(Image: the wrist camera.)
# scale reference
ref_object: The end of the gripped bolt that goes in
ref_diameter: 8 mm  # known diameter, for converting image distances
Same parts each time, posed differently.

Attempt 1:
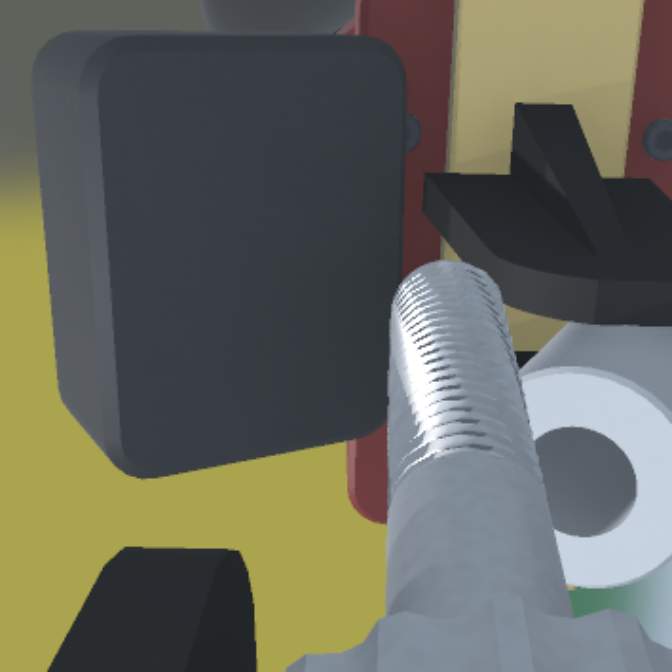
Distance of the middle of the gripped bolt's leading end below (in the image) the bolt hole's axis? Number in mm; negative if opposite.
-12.0

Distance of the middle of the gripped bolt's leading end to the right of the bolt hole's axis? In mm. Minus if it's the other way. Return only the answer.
-9.7

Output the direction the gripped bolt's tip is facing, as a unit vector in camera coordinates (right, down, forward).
[0.03, -0.46, 0.89]

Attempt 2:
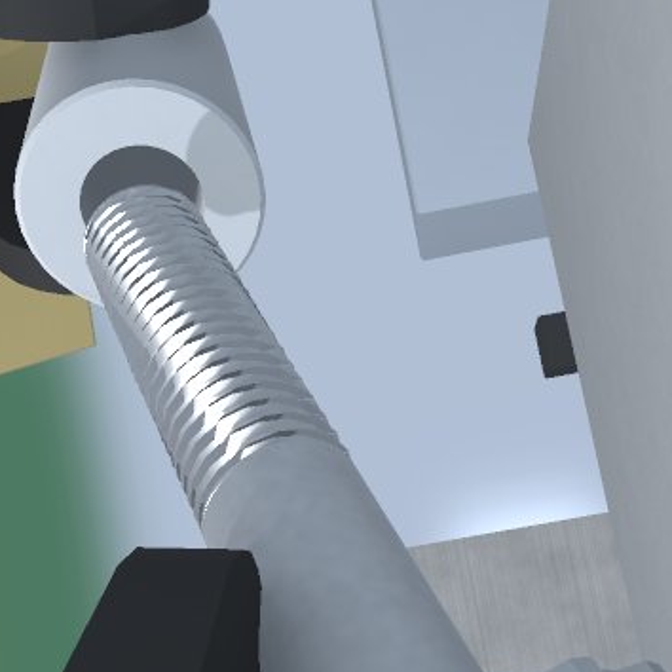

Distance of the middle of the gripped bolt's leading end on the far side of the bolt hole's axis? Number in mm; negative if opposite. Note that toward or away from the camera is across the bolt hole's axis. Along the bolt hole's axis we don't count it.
-0.2

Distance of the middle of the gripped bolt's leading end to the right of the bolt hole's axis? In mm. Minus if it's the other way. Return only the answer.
0.0

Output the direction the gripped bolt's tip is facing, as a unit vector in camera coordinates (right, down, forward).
[-0.39, -0.58, 0.72]

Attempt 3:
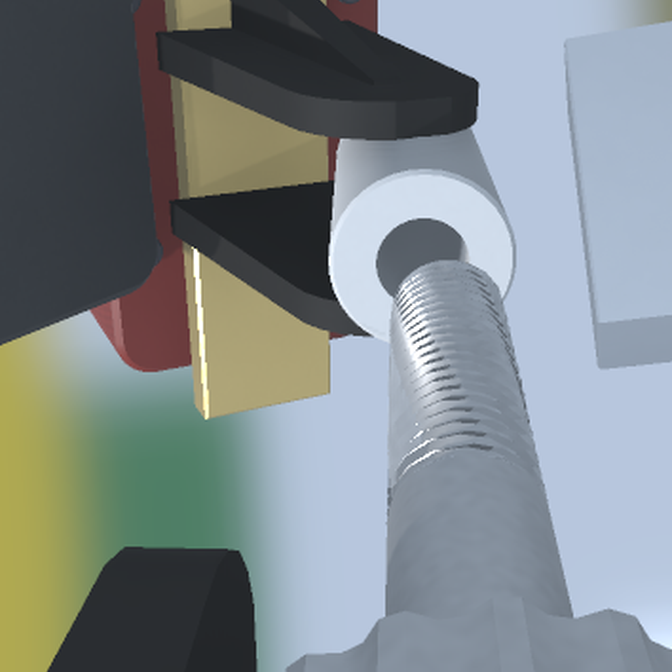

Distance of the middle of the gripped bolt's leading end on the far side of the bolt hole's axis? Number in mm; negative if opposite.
-4.5

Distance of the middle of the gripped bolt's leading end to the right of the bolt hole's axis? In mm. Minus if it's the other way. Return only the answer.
1.2

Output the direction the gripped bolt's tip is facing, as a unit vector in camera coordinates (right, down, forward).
[0.03, -0.46, 0.89]

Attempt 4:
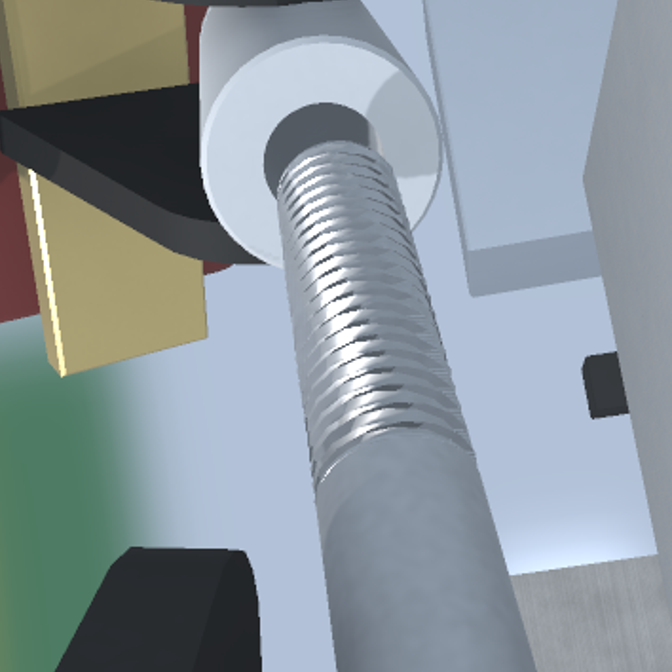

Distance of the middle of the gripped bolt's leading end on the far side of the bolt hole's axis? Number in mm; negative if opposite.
-0.1

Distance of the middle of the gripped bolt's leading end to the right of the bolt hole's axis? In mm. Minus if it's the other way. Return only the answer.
0.2

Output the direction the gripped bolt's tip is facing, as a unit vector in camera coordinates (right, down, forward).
[-0.12, -0.67, 0.73]

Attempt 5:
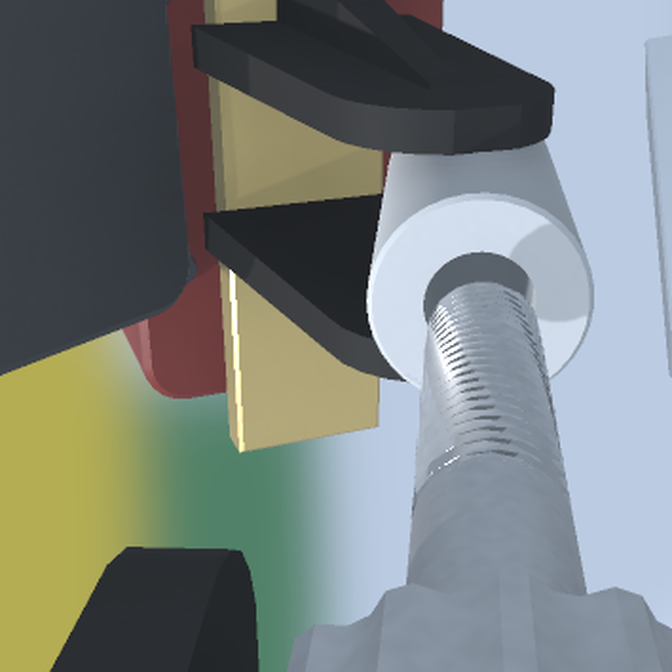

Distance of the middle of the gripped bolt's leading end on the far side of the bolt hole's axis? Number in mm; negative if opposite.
-0.2

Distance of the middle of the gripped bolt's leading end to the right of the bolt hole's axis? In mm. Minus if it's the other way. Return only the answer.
0.0

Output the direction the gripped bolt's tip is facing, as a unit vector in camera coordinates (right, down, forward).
[0.09, -0.41, 0.91]

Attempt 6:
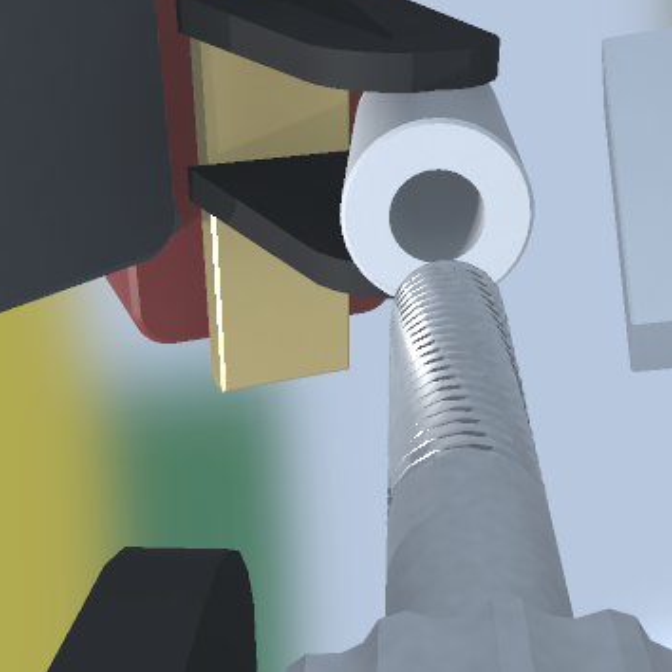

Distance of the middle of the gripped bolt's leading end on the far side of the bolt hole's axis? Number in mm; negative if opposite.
0.0

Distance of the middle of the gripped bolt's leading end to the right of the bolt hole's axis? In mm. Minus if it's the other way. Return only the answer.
0.0

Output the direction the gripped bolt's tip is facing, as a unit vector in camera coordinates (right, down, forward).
[0.03, -0.46, 0.89]

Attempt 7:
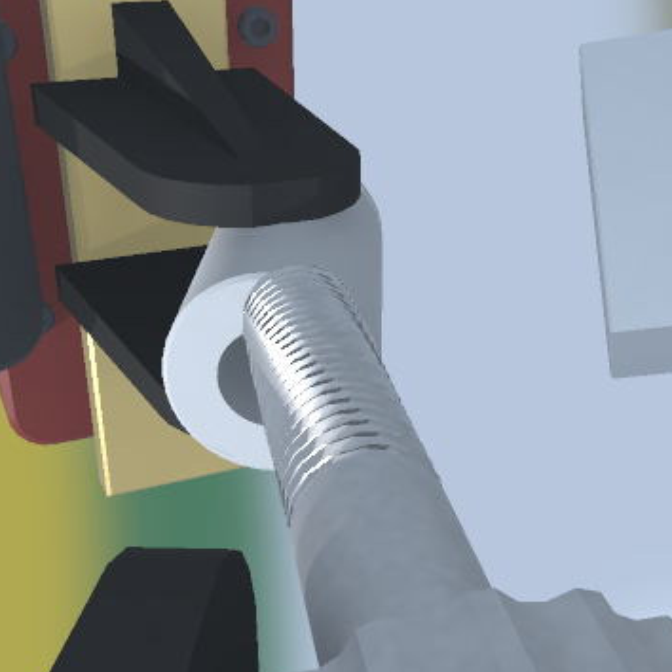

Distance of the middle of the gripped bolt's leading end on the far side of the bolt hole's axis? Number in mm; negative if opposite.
-8.0

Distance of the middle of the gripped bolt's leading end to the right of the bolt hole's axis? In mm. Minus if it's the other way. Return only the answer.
1.0

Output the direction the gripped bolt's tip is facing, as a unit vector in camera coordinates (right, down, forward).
[-0.18, -0.45, 0.88]

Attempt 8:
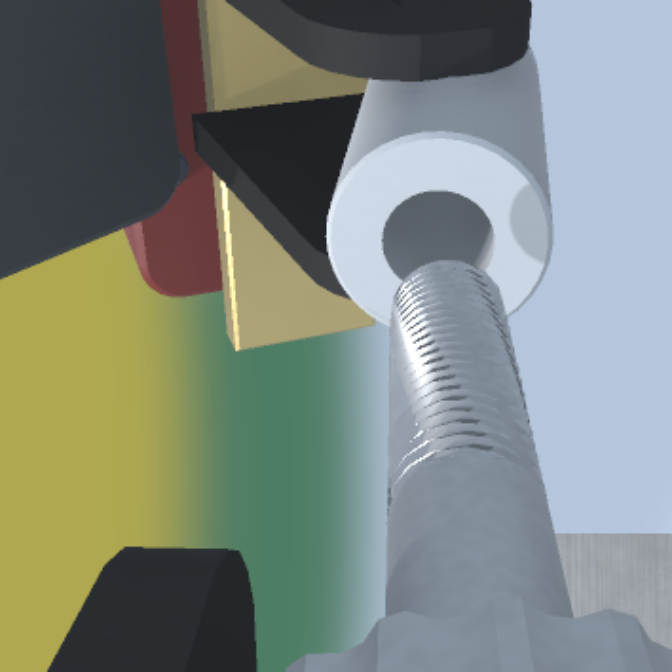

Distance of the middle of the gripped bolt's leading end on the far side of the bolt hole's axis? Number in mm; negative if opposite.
1.3

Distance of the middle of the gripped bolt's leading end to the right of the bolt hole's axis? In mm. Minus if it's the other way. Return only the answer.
1.1

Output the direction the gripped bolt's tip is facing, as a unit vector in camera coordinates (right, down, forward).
[0.03, -0.46, 0.89]
